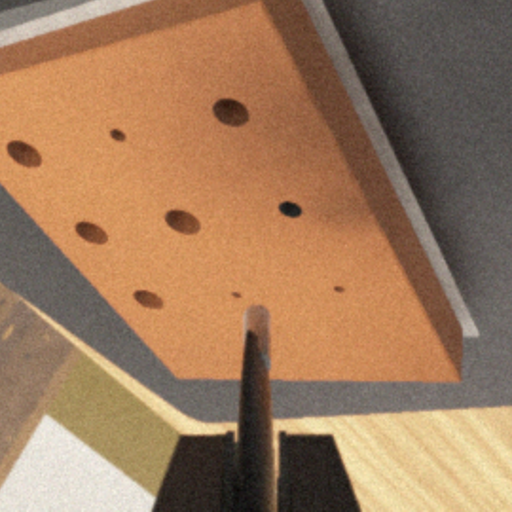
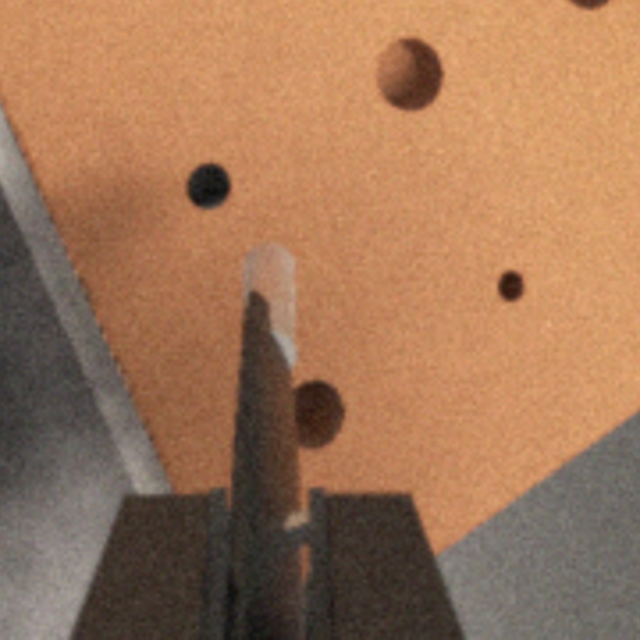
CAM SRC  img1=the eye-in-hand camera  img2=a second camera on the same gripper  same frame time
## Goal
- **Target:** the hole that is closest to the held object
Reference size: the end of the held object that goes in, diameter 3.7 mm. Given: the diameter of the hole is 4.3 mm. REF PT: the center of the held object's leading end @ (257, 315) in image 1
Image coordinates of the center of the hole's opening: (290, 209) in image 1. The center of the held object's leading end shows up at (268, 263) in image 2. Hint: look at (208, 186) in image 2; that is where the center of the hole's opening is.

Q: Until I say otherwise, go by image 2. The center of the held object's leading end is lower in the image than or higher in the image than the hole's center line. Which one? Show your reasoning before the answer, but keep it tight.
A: Tip at (268, 263), hole at (208, 186)
Gap along the axis ≈ 22.1 mm
Pushed straight in, it lands at (209, 225)
Its miss has a component of 39.1 px down in the image
Scale that way ≈ 11.28 px/mm
Offset = 39.1 / 11.28 = 3.5 mm
So: lower
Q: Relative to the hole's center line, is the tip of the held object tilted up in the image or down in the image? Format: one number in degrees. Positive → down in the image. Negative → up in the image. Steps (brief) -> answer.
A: Tip at (268, 263)
30 mm back along its center line: (267, 615)
If it were straight, that would be at (412, 354)
The difference has a component of 273.1 px down in the image
At about 21.19 px/mm, that's 273.1 / 21.19 = 12.9 mm
Its rear end leans asin(12.9 / 30) = 25° that way, so its tip points up in the image
So: -25
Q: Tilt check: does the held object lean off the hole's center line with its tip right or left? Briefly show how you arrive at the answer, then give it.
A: Tip at (268, 263)
30 mm back along its center line: (267, 615)
If it were straight, that would be at (412, 354)
The difference has a component of 125.3 px left
At about 18.4 px/mm, that's 125.3 / 18.4 = 6.8 mm
Its rear end leans asin(6.8 / 30) = 13° that way, so its tip points right
So: right
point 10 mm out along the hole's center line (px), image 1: (276, 258)
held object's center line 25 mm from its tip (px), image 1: (256, 461)
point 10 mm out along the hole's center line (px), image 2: (232, 197)
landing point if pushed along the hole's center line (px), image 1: (290, 196)
